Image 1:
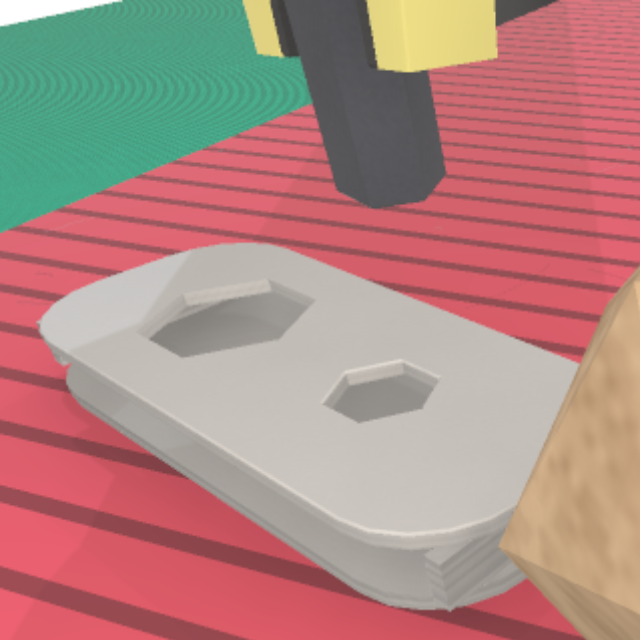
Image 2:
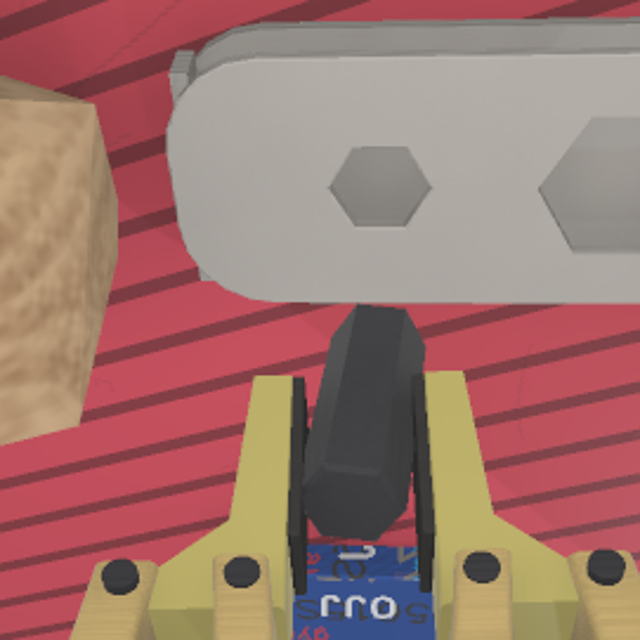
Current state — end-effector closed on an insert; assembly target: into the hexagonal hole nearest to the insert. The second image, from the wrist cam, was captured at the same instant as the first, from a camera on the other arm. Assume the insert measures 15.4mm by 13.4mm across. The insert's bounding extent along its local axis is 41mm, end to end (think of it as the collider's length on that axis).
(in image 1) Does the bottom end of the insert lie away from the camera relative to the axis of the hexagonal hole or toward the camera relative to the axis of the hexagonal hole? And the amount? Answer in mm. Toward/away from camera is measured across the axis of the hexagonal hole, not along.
Away, 6.1 mm

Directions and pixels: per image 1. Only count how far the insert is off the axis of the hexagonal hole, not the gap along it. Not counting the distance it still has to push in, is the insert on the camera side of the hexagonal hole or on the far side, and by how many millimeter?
On the far side, 6.1 mm.

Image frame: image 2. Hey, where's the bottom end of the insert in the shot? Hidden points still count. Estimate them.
(379,339)

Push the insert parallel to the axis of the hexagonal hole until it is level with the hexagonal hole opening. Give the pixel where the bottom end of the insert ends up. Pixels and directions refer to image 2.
(383,239)

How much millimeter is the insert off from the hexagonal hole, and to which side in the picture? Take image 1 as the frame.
7.9 mm to the right

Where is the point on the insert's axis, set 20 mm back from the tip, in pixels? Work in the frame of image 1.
(359,35)

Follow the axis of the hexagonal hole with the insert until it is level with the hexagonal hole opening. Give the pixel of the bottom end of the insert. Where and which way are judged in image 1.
(427,361)

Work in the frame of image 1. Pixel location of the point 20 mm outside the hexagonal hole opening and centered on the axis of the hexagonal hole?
(352,269)

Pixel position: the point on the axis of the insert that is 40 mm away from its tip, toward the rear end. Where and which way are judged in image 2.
(350,504)

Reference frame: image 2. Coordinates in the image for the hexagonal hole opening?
(379,189)

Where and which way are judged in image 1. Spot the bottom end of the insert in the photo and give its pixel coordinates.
(393,186)

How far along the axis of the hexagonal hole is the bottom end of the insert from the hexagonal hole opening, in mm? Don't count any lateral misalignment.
28.7 mm

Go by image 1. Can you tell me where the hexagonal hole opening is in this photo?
(381,389)

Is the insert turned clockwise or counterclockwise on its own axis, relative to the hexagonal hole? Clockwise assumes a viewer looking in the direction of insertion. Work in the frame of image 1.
Clockwise

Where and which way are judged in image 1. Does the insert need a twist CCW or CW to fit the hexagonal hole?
It needs a 4° twist CCW.

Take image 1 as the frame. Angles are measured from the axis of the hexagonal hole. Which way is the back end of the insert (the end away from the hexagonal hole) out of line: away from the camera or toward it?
Toward it

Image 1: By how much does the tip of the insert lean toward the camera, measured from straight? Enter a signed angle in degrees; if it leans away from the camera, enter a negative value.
-6°

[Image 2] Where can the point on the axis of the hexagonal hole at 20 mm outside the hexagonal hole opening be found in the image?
(376,256)

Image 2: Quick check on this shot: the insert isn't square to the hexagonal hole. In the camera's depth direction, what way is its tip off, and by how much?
Away from the camera, 5°

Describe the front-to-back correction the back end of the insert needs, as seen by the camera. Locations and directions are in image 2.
Leaning away from the camera
